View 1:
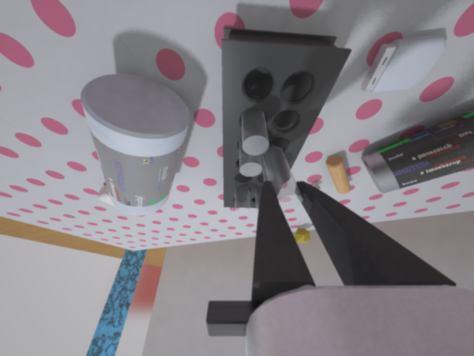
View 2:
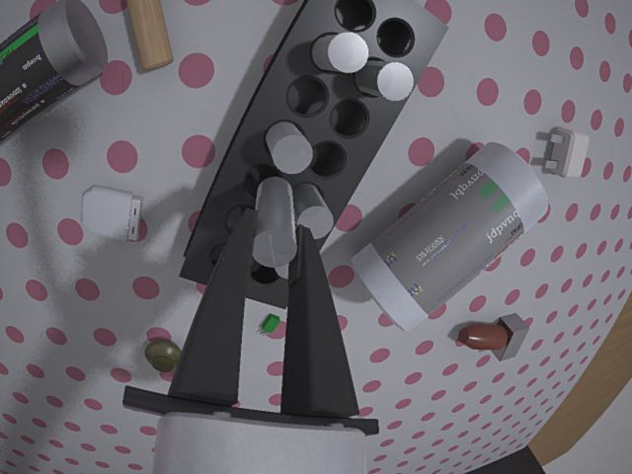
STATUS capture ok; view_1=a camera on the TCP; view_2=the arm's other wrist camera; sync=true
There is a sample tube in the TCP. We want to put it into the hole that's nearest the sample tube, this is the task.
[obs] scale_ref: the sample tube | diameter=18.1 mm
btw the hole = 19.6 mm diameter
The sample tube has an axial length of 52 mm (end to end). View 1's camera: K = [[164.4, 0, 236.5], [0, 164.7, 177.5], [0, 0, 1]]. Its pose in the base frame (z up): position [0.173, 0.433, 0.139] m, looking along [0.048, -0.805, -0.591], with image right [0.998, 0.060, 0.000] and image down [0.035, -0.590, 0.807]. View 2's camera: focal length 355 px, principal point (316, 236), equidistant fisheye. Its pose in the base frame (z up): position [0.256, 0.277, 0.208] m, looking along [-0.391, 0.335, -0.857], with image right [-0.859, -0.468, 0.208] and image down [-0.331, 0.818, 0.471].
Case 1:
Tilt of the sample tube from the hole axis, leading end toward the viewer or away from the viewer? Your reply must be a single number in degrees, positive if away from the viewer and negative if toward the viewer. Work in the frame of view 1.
5
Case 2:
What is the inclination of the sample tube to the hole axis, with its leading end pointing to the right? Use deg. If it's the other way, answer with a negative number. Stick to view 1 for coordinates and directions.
-6
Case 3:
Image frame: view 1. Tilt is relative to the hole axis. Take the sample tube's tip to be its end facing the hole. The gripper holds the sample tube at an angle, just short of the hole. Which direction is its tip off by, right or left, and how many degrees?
Left, 6 degrees
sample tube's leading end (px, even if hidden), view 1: (272, 153)
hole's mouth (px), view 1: (277, 146)
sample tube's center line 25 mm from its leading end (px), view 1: (279, 174)
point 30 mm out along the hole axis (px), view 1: (282, 172)
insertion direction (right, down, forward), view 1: [0.00, -0.81, 0.59]
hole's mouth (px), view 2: (263, 183)
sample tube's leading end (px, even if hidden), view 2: (274, 192)
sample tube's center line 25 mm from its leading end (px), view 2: (274, 215)
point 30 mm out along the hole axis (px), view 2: (267, 204)
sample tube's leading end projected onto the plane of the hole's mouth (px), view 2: (273, 186)
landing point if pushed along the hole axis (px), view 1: (270, 146)
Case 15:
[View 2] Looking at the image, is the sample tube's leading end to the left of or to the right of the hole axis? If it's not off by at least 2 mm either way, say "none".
right
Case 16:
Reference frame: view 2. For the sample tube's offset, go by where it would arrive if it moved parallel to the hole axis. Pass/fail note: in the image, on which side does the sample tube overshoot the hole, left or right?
Right
